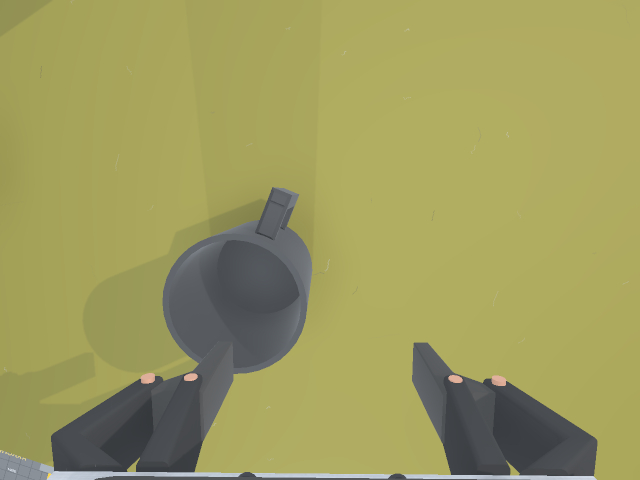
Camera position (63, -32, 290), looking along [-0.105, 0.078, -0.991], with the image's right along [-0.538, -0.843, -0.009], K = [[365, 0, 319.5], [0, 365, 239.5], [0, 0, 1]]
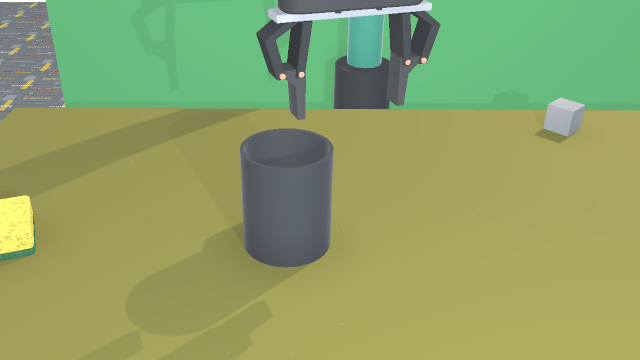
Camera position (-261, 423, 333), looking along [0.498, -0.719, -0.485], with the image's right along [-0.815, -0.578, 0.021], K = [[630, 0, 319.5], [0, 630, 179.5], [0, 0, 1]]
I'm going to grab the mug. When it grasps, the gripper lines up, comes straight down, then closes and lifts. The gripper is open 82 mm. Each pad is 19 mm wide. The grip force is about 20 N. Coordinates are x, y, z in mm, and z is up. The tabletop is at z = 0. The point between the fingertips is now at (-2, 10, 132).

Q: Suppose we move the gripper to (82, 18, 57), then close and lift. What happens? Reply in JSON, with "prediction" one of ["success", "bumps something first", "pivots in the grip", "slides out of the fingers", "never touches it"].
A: {"prediction": "success"}
